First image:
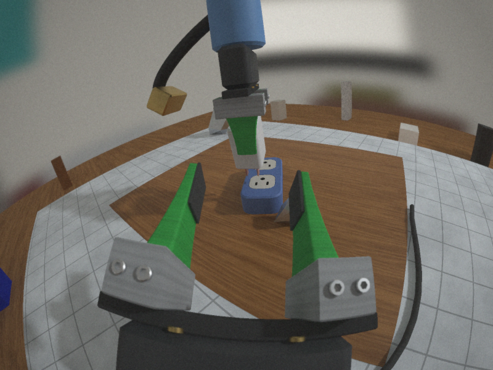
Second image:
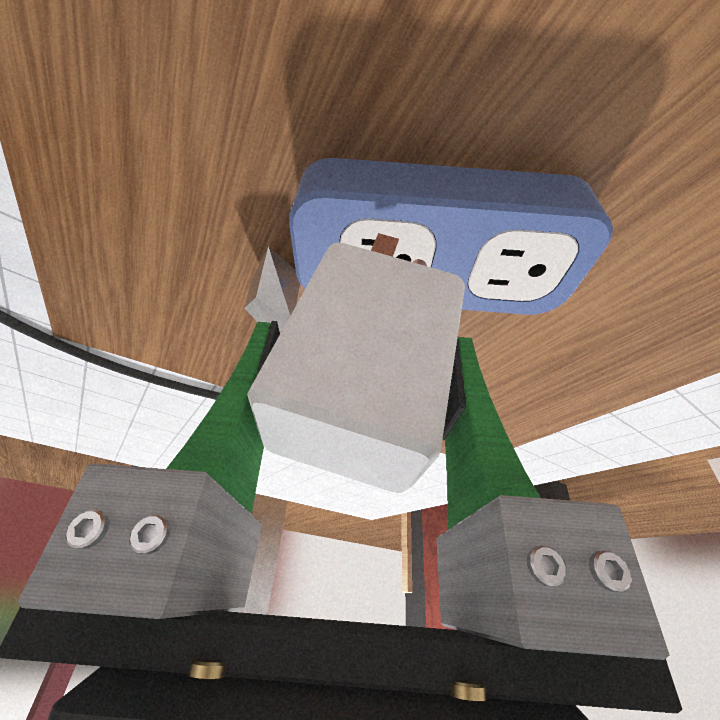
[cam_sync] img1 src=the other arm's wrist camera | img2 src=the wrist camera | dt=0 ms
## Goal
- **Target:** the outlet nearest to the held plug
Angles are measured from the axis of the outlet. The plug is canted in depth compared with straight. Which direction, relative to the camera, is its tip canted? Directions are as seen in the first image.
Away from the camera
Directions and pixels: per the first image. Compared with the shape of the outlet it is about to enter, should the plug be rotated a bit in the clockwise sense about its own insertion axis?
No
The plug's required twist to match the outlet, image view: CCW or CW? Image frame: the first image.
CCW
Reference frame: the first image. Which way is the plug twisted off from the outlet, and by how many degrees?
Clockwise, 5°
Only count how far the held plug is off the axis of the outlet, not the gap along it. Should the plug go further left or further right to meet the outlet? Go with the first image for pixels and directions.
right
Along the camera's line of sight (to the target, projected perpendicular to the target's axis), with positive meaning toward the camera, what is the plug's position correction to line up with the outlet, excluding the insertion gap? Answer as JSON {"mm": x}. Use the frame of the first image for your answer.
{"mm": 5.2}
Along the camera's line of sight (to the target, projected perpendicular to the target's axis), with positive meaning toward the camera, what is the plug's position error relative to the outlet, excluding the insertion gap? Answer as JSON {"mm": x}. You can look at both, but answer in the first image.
{"mm": -5.2}
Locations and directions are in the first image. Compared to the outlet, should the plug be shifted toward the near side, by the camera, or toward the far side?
Toward the near side, 5.2 mm.
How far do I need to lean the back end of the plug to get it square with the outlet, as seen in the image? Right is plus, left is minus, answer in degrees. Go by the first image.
2°
